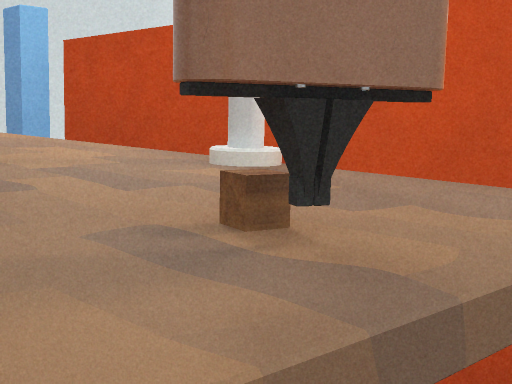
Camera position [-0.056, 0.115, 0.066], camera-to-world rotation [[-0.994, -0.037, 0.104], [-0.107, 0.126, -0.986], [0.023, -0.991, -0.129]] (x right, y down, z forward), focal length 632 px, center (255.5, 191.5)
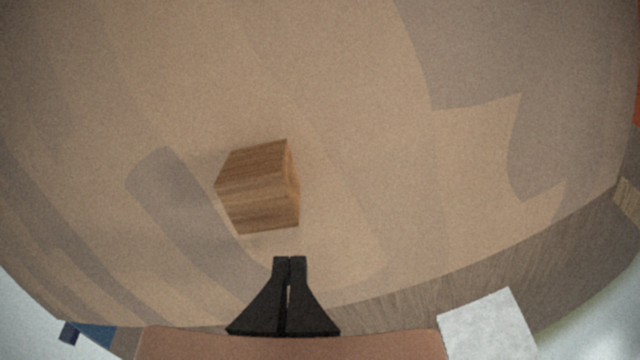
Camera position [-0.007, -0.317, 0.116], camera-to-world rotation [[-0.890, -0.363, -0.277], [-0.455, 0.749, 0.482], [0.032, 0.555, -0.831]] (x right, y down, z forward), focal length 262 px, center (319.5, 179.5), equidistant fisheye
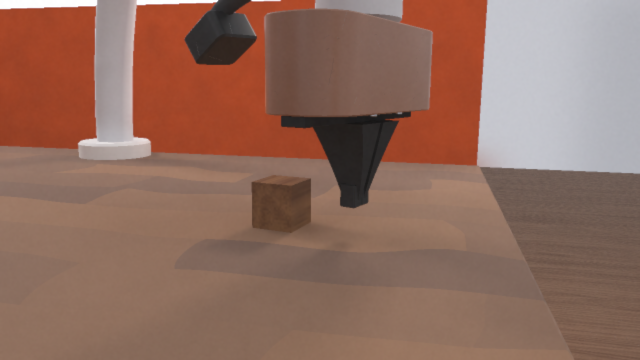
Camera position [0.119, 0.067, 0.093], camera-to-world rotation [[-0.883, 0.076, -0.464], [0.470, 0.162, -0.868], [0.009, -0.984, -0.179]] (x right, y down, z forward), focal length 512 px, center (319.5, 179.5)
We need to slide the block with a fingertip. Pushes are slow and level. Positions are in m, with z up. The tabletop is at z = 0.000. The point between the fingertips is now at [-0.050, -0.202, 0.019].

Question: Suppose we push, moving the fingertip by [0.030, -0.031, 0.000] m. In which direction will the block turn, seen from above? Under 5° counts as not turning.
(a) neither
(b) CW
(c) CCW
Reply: b

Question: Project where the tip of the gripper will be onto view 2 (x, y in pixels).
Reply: [258, 207]

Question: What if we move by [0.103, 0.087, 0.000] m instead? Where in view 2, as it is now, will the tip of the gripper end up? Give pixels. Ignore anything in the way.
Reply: [132, 275]
